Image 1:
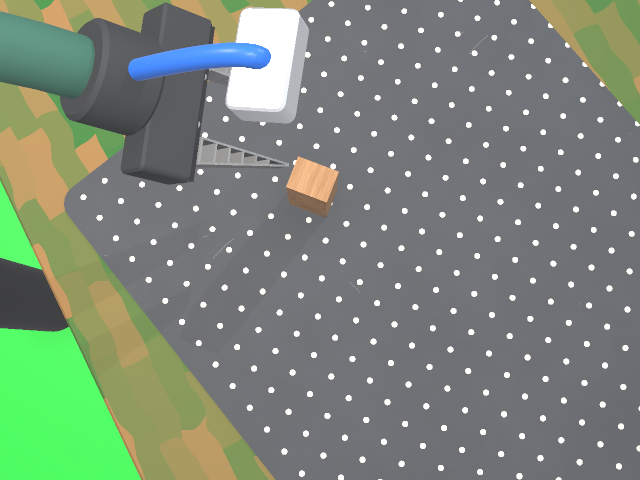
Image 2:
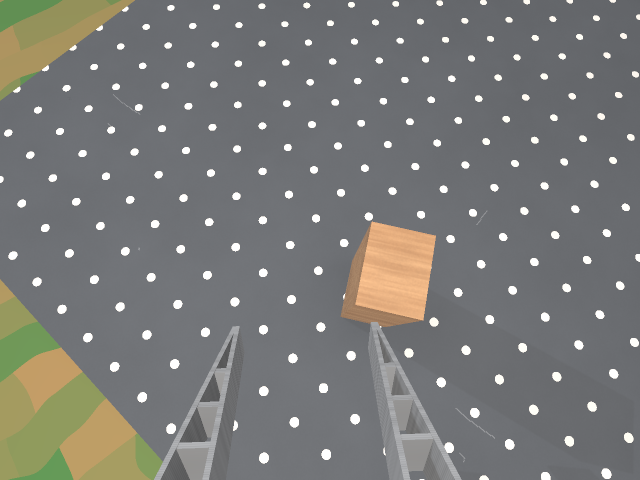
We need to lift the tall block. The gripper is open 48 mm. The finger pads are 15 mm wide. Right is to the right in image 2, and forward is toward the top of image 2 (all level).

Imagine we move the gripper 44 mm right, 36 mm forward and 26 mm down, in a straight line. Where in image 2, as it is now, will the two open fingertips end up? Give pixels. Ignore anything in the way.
(349, 259) and (450, 256)

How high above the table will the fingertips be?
39 mm

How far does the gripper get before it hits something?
About 6 mm

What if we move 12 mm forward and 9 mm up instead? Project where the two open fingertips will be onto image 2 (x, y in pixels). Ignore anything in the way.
(239, 305) and (371, 302)

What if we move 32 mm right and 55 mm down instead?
(323, 339) and (415, 336)

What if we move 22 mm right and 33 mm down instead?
(303, 339) and (406, 336)

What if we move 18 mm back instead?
(239, 390) and (371, 385)
